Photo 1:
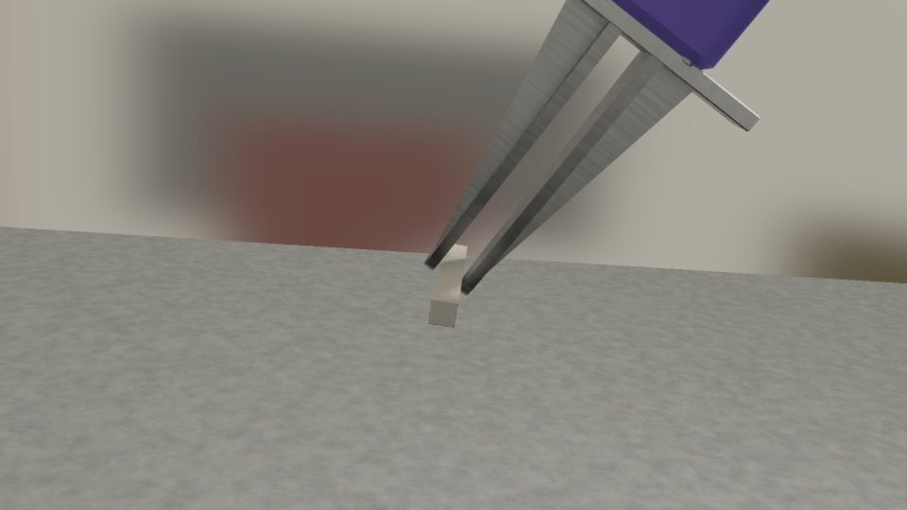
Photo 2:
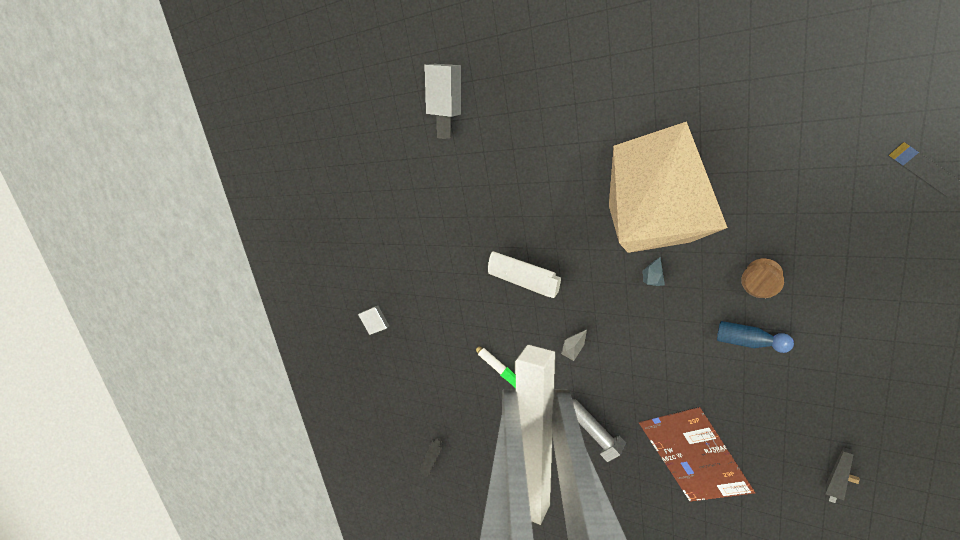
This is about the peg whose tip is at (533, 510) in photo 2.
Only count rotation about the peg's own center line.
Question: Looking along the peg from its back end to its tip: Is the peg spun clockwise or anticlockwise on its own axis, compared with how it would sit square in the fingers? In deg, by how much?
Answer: 27.8° clockwise

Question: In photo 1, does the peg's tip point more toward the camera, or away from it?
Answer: toward
